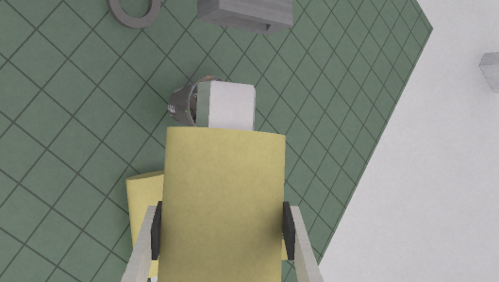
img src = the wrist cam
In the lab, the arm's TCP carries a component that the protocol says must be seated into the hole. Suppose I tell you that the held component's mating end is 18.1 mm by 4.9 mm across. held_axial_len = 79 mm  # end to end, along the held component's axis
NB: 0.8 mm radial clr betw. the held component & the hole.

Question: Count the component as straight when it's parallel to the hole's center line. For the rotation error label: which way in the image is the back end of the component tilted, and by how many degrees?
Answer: Left, 2°
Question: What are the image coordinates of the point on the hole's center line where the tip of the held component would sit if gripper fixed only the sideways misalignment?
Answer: [245, 84]
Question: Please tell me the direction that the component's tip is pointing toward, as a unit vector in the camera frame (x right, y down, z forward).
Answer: [0.04, -0.99, 0.15]
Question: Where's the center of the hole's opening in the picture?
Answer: [245, 23]
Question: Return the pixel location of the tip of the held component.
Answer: [230, 84]
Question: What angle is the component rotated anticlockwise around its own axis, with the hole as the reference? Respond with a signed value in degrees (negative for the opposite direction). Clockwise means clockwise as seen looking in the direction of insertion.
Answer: 15
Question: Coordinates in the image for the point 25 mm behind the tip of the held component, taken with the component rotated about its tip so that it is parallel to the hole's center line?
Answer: [229, 169]
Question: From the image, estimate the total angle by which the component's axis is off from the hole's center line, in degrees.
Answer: 2
